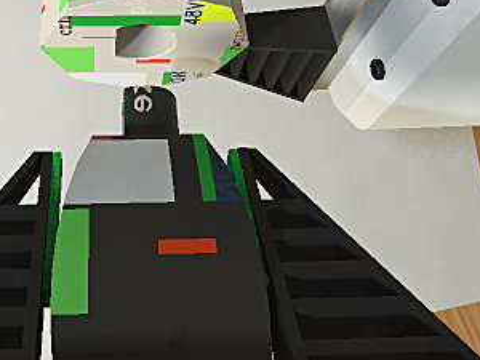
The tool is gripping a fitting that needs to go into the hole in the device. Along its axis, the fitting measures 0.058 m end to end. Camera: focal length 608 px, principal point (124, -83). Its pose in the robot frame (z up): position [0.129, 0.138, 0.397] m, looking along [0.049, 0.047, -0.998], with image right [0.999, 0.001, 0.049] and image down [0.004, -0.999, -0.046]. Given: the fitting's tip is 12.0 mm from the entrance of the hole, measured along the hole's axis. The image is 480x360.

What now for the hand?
It's lined up and straight, so push it straight in.
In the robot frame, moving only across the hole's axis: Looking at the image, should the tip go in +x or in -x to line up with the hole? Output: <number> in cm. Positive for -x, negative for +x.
0.0
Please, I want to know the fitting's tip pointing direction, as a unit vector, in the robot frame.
[0.00, 0.81, -0.59]
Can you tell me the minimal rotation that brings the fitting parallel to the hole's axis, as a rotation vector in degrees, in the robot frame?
[0, 0, 0]
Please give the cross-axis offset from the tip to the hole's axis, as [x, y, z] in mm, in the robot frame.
[0.0, 0.0, 0.0]
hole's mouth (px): (139, 42)
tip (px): (142, 98)
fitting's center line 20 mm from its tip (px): (147, 208)
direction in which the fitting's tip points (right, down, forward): [-0.03, -0.78, 0.63]
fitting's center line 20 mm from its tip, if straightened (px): (147, 208)
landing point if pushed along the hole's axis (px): (139, 42)
